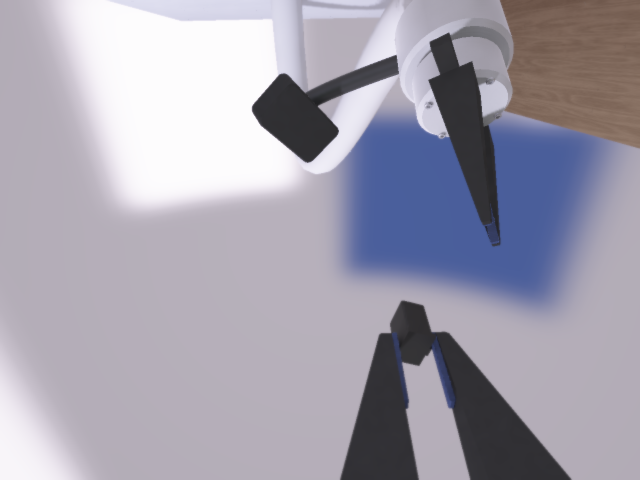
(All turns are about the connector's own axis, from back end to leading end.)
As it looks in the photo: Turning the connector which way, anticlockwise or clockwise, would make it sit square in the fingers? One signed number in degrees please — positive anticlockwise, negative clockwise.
19.3
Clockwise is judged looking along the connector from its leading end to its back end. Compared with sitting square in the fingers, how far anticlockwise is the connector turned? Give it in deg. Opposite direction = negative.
19.3
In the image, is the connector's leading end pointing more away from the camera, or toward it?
Away
